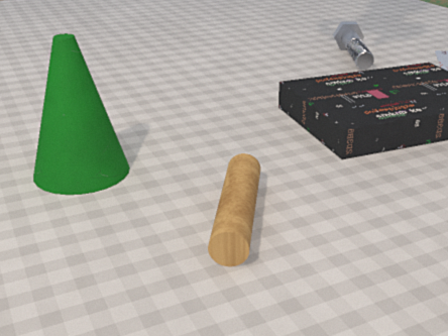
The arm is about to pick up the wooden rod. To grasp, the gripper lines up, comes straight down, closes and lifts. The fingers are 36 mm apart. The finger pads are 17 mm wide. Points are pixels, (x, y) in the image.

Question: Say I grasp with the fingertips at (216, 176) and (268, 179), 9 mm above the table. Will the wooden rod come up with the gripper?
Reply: Yes.
